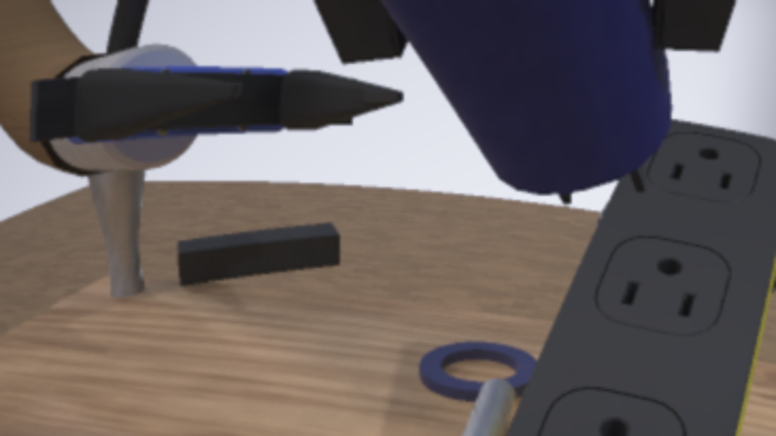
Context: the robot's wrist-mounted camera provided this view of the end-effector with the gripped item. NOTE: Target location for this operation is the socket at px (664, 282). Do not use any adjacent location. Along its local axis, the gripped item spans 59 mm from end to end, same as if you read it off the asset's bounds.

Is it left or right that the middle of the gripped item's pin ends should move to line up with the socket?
right
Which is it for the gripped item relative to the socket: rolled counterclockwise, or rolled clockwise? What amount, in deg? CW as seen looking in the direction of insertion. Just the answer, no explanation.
counterclockwise, 15°
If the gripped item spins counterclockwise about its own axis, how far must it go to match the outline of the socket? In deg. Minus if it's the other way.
-15
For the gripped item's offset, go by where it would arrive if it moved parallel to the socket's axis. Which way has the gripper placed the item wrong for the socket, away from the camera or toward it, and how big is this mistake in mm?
Toward the camera, 14 mm.
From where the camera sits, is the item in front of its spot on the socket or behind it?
in front
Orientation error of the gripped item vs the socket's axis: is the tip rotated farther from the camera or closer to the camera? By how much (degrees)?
farther, 15°
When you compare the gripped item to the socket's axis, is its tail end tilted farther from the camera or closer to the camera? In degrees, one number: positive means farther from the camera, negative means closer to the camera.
-15
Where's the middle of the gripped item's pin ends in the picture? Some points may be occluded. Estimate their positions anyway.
(603, 163)
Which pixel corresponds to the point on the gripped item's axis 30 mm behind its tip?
(550, 43)
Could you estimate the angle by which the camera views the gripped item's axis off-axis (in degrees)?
42°
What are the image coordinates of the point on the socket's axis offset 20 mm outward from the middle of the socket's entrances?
(669, 215)
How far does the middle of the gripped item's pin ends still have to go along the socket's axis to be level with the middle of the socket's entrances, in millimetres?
43 mm
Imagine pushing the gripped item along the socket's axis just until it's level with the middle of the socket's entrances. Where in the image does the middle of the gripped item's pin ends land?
(603, 324)
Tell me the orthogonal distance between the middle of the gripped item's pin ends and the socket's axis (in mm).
19 mm
